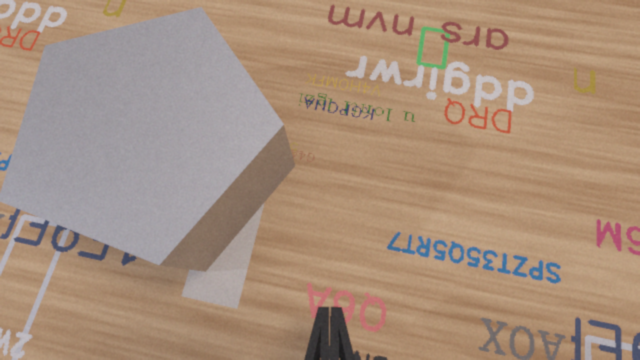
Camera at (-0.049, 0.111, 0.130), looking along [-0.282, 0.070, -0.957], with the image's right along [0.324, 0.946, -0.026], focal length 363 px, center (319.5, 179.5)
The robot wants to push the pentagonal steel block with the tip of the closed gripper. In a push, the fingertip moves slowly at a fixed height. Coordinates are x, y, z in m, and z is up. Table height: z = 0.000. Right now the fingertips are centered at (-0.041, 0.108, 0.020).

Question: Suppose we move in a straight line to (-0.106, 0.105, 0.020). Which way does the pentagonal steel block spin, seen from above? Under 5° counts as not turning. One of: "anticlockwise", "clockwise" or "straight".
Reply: anticlockwise

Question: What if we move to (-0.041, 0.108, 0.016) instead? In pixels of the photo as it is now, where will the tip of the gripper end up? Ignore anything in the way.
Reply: (329, 318)

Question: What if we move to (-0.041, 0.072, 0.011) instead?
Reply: (216, 358)
